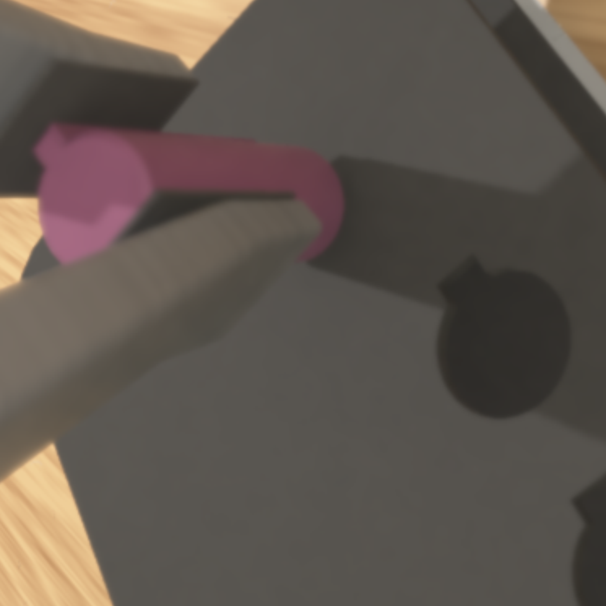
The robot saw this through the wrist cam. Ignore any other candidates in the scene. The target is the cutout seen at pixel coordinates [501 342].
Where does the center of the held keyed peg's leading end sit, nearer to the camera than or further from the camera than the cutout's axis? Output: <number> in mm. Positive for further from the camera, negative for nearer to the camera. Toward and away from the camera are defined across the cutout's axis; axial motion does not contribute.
34.2
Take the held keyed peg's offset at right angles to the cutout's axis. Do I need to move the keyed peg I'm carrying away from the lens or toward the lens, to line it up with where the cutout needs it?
I need to move it toward the lens.
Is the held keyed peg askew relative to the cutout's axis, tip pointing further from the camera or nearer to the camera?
further
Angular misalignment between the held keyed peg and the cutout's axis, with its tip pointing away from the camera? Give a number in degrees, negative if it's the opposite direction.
14
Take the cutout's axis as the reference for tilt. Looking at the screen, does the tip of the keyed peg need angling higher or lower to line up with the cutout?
Lower
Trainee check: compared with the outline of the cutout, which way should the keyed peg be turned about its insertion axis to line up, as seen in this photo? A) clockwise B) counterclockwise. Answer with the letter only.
A
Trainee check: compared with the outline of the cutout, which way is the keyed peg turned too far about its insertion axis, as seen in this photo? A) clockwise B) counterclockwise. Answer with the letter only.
B
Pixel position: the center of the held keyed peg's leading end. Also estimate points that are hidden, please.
(293, 204)
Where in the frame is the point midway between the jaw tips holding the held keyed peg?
(195, 195)
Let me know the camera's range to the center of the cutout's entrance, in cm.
16.2 cm
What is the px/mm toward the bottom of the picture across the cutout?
8.7
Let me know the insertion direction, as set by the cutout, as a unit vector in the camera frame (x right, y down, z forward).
[0.70, 0.22, 0.68]
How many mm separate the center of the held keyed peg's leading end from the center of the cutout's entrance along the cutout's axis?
3.3 mm
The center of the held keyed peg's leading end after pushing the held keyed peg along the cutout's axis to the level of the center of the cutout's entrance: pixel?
(309, 209)
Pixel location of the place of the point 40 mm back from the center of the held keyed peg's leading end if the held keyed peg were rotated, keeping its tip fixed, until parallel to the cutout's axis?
(68, 124)
